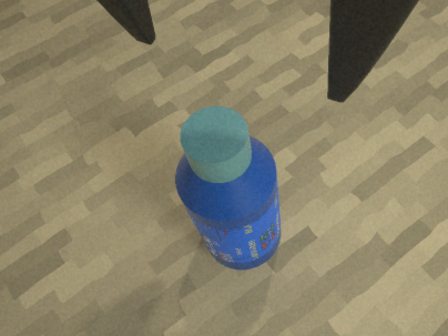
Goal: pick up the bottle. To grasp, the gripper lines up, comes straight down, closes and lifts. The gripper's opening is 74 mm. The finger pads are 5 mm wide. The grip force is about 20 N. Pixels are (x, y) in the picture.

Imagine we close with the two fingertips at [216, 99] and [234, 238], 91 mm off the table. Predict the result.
It's held firmly, and lifts cleanly.
